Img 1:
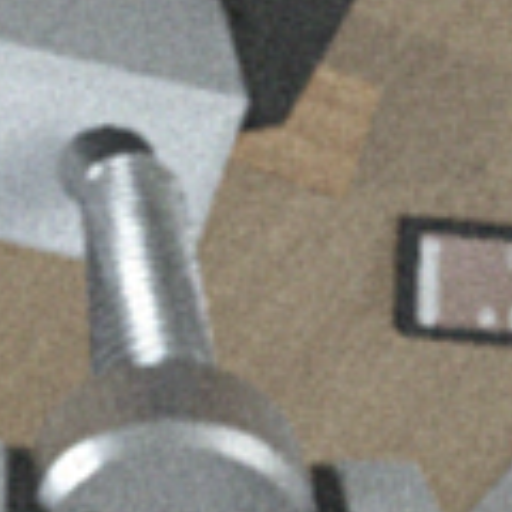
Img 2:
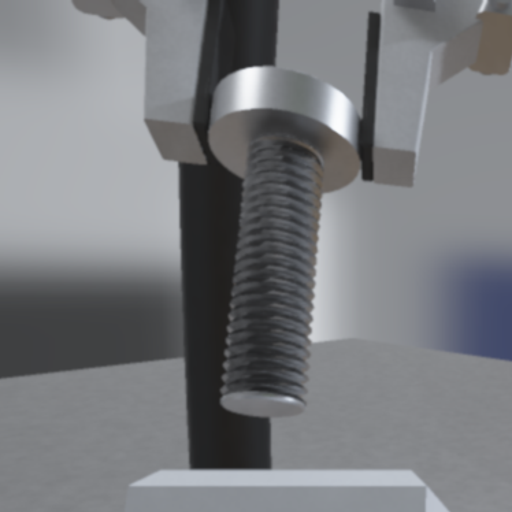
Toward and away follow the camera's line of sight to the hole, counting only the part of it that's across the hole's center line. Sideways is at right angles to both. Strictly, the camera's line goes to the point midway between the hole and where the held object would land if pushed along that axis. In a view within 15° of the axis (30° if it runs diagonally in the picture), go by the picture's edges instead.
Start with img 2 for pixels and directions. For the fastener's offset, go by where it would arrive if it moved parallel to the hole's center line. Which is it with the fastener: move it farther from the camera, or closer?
Move it farther from the camera, 3 mm.
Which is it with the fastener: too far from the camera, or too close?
Too close to the camera, 3 mm.
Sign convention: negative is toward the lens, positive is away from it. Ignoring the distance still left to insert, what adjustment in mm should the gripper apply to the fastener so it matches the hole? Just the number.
3
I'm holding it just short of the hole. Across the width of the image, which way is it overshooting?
To the left.
